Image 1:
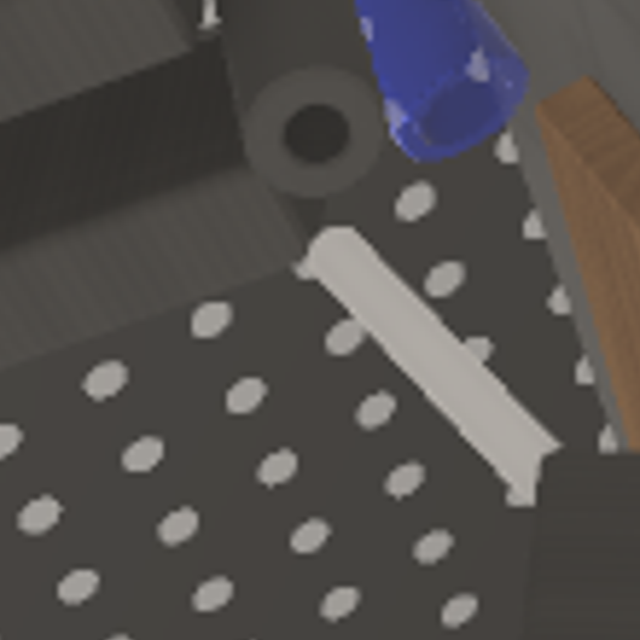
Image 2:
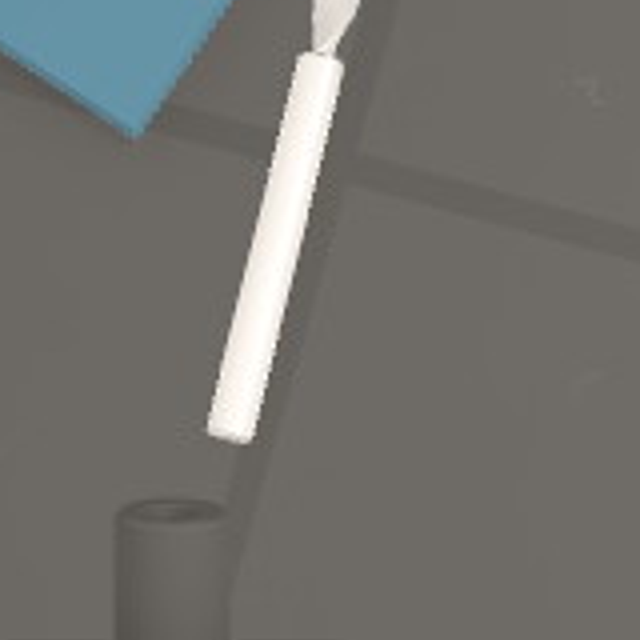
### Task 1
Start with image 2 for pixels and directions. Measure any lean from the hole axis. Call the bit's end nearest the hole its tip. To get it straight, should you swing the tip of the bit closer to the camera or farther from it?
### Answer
farther

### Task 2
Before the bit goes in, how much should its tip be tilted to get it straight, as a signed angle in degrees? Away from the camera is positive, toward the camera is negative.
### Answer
+18°

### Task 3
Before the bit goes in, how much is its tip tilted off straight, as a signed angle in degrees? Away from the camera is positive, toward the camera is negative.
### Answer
-18°

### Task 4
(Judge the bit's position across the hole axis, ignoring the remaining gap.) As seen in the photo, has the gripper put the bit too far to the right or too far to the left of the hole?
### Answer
It has put it too far to the right.

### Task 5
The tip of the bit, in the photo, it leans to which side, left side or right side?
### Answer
left

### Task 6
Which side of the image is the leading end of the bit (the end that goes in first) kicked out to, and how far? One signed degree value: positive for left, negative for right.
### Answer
13°

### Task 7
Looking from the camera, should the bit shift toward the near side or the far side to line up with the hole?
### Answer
Far side
